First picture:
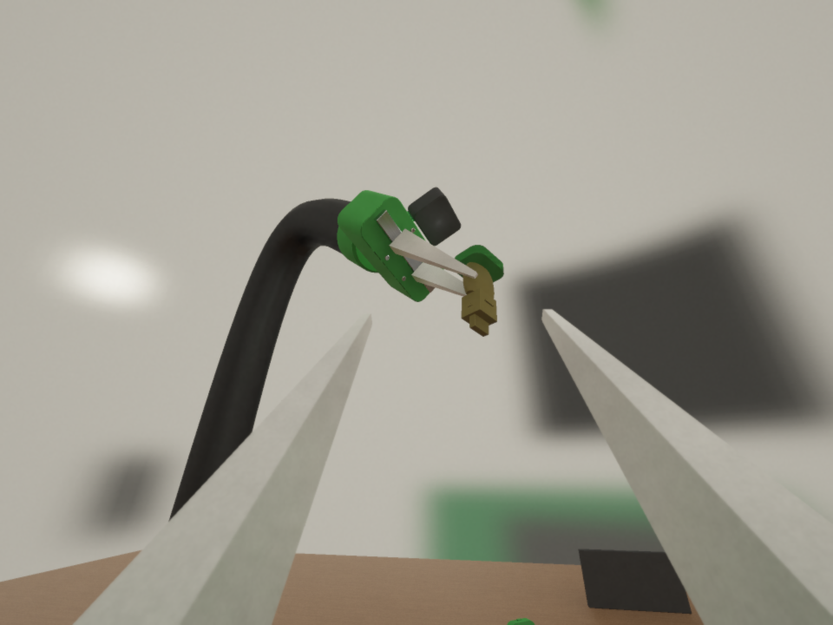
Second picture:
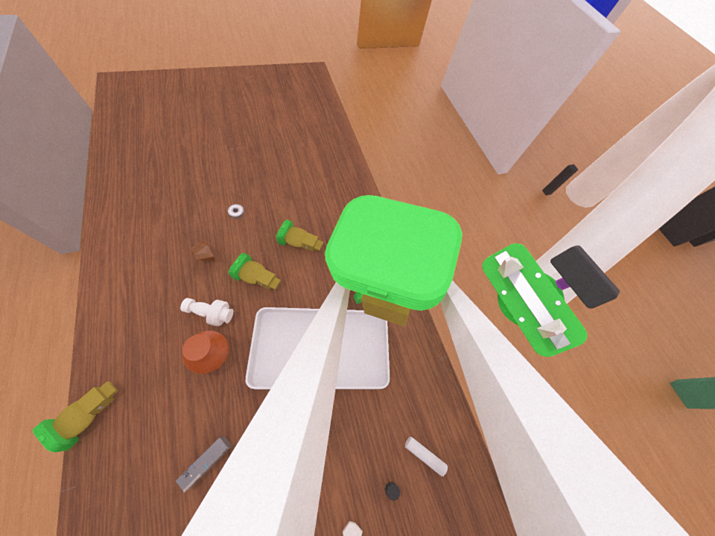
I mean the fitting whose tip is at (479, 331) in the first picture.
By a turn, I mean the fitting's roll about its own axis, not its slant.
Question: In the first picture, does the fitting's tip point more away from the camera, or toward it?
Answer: toward

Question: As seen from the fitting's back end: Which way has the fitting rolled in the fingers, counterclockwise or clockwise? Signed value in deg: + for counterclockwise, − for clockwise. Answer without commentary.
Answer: -19.3

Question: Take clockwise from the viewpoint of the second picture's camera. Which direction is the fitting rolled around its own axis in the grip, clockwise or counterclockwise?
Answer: clockwise

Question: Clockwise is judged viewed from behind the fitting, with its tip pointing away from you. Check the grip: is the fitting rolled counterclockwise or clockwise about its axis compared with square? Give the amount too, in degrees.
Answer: 19.3° clockwise
